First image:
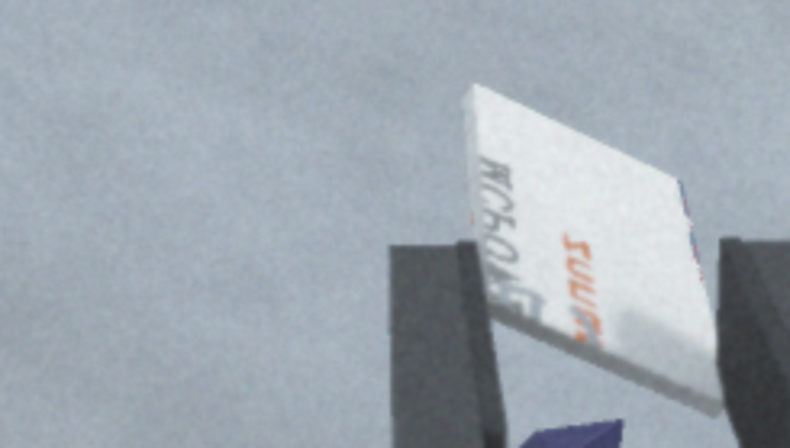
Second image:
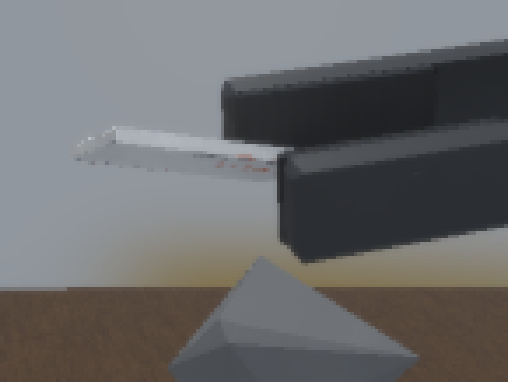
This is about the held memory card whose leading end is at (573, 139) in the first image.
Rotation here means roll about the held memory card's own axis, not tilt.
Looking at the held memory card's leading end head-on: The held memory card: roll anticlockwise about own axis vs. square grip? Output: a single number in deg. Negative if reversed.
+30
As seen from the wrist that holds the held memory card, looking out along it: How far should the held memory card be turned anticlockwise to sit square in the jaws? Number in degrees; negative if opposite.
+30
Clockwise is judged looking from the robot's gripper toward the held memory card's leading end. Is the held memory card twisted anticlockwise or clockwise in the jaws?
clockwise
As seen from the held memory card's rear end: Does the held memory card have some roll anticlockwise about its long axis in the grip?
no
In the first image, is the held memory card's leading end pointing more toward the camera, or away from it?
away
